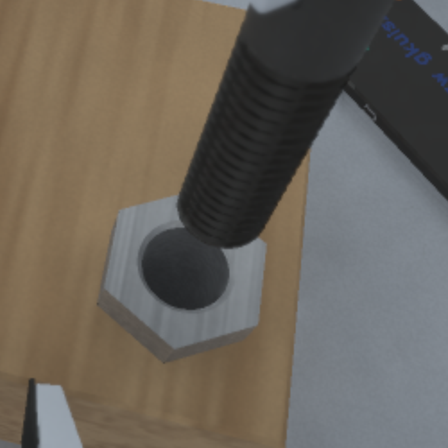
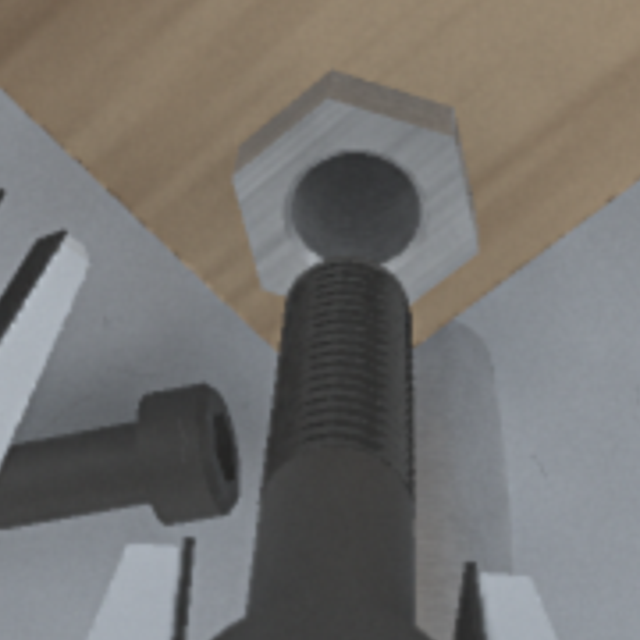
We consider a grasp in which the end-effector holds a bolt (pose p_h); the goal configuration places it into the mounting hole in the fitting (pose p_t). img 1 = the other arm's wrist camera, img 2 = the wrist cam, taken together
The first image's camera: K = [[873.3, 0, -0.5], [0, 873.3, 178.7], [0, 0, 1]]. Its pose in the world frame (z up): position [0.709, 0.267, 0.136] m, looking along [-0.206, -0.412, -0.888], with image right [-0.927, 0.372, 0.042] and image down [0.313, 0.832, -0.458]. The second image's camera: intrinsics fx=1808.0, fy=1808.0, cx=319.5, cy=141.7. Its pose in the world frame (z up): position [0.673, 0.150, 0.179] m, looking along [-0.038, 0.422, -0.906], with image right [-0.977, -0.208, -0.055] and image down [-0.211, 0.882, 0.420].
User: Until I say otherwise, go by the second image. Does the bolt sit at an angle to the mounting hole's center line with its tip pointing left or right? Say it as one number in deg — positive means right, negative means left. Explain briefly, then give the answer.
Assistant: Tip at [348, 311]
30 mm back along its center line: [338, 481]
If it were straight, that would be at [332, 506]
The difference has a component of 4.3 px right
At about 12.93 px/mm, that's 4.3 / 12.93 = 0.3 mm
Its rear end leans asin(0.3 / 30) = 1° that way, so its tip points left
Final answer: -1
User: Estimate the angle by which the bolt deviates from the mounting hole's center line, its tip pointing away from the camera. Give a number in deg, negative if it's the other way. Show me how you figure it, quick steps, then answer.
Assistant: Tip at [348, 311]
30 mm back along its center line: [338, 481]
If it were straight, that would be at [332, 506]
The difference has a component of 24.9 px toward the camera
At about 10.65 px/mm, that's 24.9 / 10.65 = 2.3 mm
Its rear end leans asin(2.3 / 30) = 4° that way, so its tip points away from the camera
Final answer: 4
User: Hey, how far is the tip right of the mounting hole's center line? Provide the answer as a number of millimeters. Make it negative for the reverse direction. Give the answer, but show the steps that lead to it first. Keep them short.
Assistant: Tip at [348, 311], mounting hole at [356, 215]
Gap along the axis ≈ 19.5 mm
Pushed straight in, it lands at [355, 215]
Its miss has a component of 0.2 px left
Scale that way ≈ 9.77 px/mm
Offset = 0.2 / 9.77 = 0.0 mm
Final answer: 0.0
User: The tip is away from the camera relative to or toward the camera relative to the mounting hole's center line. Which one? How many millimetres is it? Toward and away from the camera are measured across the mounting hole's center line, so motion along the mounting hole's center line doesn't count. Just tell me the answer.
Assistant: 0.0 mm
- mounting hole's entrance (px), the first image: [186, 265]
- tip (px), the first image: [221, 210]
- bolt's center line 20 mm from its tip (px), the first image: [262, 122]
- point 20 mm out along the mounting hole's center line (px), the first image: [222, 208]
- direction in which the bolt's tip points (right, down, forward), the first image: [-0.01, 0.52, 0.85]
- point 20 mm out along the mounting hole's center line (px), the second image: [348, 314]
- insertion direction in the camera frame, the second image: [0.06, -0.42, 0.91]
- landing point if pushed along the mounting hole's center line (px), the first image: [186, 265]
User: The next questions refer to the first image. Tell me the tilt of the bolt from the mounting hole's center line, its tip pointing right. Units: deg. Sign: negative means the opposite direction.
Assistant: 2
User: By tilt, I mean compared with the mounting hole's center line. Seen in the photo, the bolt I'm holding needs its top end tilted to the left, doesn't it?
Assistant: No
